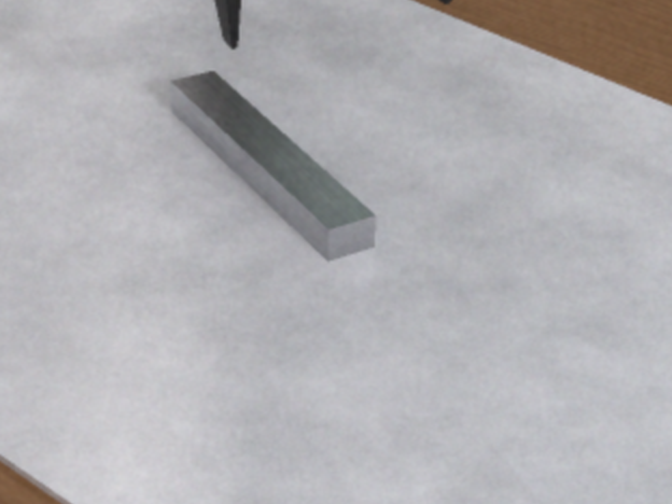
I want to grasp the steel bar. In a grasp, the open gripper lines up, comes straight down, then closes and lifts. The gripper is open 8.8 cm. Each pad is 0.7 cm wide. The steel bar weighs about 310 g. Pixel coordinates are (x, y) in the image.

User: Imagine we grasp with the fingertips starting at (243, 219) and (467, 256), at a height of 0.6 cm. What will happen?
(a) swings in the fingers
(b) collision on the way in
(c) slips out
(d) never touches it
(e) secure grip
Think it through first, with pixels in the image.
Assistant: Way in: clear.
The fingers overlap it by 0.9 cm from their tips.
They meet a corner or a slope.
That's too steep for friction to hold.
Answer: c
